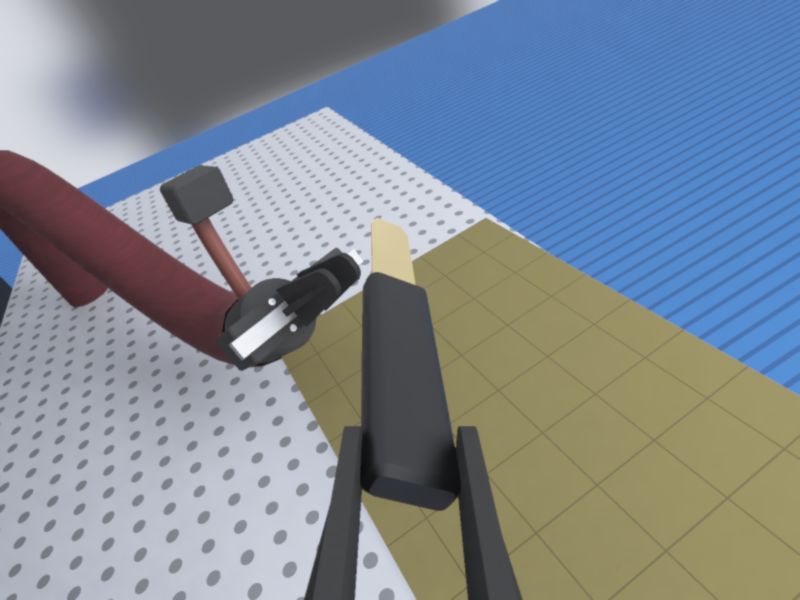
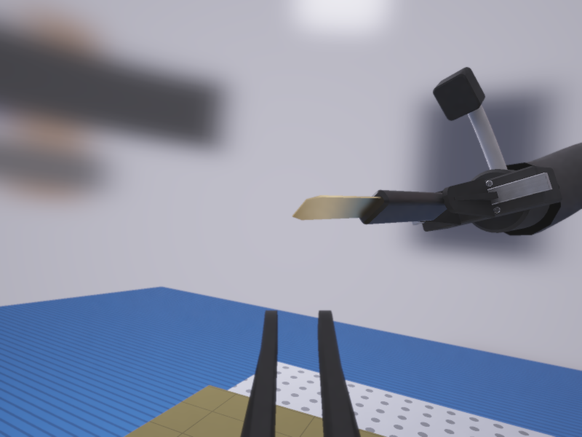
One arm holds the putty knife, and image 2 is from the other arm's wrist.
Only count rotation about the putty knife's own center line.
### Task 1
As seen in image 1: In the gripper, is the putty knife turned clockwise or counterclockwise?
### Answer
Clockwise
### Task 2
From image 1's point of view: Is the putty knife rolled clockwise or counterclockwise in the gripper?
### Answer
Clockwise
